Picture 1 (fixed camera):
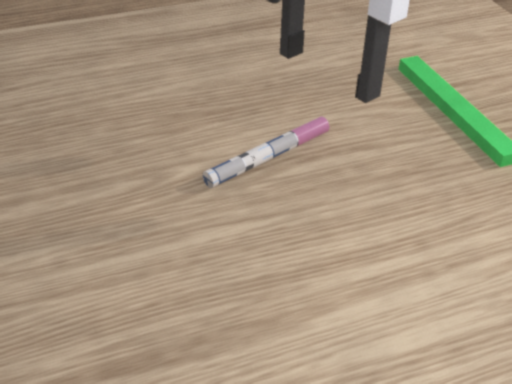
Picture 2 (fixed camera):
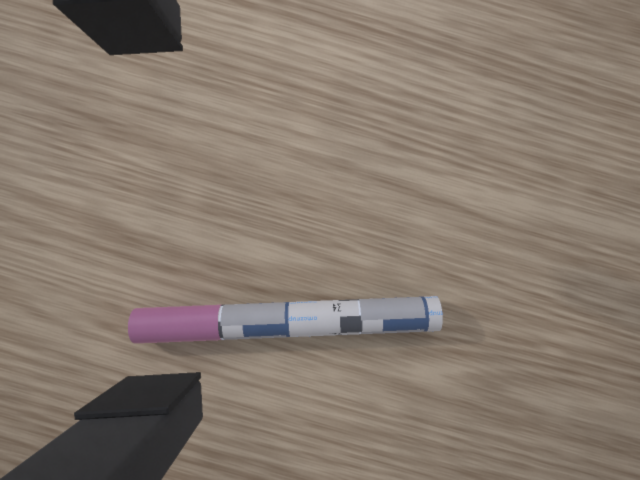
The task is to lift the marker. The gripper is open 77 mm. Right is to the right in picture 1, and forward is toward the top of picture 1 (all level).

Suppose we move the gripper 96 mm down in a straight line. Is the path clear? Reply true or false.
false
